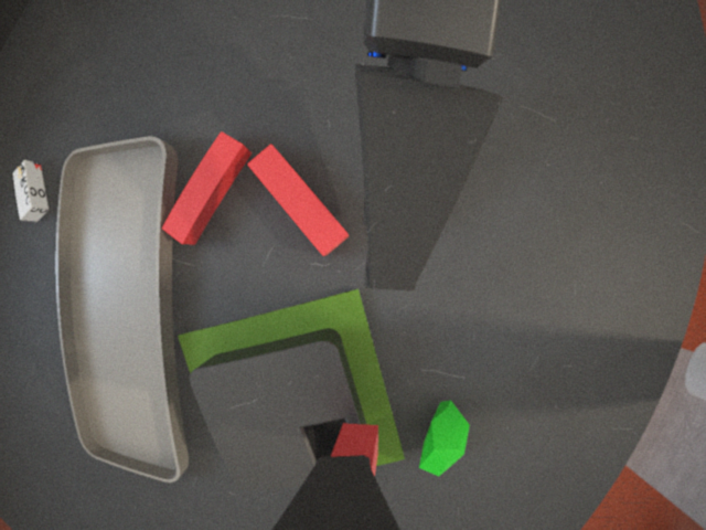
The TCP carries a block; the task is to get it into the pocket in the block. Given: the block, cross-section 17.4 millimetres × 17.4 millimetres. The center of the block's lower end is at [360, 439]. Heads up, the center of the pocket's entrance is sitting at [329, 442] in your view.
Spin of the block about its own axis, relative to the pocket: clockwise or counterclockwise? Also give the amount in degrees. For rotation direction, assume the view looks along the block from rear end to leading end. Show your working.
Across its leading end, its midline runs from [343, 437] to [378, 439]
Matched to the pocket, that would run from [344, 441] to [377, 436]
So it's rolled about 15° clockwise
Answer: Clockwise, 15°
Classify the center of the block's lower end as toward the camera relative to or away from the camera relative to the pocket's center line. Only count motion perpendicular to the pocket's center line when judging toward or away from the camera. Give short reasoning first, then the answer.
Leading end at [360, 439], pocket at [329, 442]
Gap along the axis ≈ 9.5 mm
Pushed straight in, it lands at [360, 430]
Its miss has a component of 14.2 px toward the camera
Scale that way ≈ 1.55 px/mm
Offset = 14.2 / 1.55 = 9.2 mm
Answer: Toward
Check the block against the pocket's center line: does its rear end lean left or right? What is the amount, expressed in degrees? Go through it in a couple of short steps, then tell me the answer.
Leading end at [360, 439]
10 mm back along its center line: [358, 448]
If it were straight, that would be at [361, 449]
The difference has a component of 2.7 px left
At about 2.11 px/mm, that's 2.7 / 2.11 = 1.3 mm
Its rear end leans asin(1.3 / 10) = 7° that way, so its leading end points right
Answer: Left, 7°
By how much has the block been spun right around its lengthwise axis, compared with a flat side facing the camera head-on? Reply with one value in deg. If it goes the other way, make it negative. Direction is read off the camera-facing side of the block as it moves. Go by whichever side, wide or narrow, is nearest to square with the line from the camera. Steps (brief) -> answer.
Across its leading end, its midline runs from [343, 437] to [378, 439]
Square to the camera, that would run from [343, 435] to [377, 442]
So it's rolled about 11° left
Answer: -11
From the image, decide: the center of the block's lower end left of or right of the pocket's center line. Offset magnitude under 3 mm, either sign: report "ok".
Right
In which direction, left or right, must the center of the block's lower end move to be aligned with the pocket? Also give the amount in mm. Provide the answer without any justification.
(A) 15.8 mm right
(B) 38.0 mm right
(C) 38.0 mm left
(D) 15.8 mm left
D
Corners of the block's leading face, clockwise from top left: [343, 423], [378, 424], [377, 453], [343, 452]
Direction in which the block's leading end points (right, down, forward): [0.14, -0.01, 0.99]
